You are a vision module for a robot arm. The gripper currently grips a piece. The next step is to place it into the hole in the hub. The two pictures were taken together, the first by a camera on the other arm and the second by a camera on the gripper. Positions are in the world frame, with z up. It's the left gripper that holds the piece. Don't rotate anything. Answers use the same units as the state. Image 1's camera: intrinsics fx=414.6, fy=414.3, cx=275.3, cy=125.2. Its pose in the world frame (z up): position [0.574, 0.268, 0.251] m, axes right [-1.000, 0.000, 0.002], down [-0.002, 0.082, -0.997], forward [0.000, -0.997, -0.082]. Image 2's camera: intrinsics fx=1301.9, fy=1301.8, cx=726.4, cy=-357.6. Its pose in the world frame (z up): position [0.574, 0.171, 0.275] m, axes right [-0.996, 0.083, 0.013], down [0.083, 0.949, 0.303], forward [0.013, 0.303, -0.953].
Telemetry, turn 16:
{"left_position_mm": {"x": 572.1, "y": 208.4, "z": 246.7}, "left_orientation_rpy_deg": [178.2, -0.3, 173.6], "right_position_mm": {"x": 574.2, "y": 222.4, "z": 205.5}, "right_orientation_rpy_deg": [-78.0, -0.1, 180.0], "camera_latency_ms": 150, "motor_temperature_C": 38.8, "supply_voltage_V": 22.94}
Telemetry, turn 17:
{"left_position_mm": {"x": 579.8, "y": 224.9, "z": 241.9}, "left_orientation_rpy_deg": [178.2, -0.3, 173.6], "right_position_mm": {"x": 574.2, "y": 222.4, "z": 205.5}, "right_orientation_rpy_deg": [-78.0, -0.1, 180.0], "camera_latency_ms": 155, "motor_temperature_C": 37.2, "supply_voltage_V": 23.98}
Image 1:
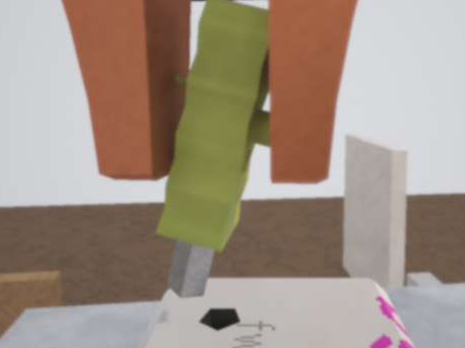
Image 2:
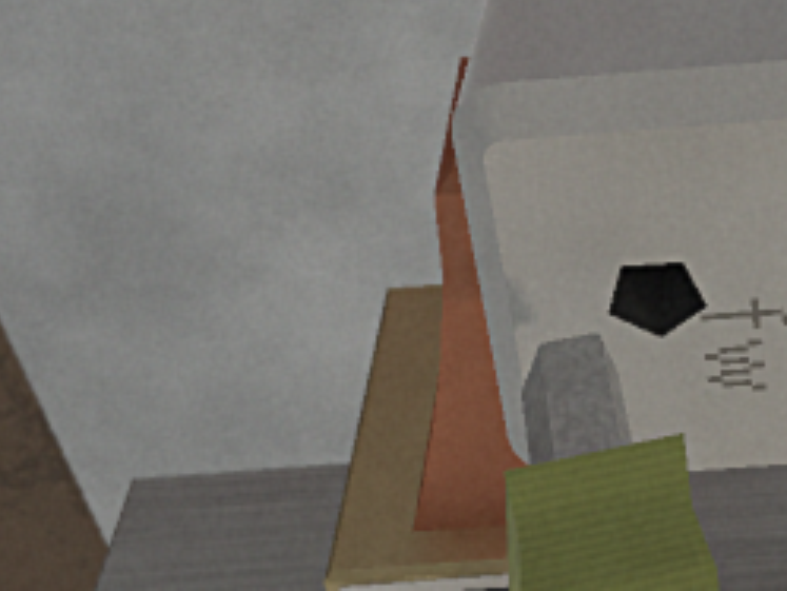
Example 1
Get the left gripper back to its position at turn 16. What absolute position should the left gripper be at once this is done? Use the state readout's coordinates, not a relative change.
{"x": 572.1, "y": 208.4, "z": 246.7}
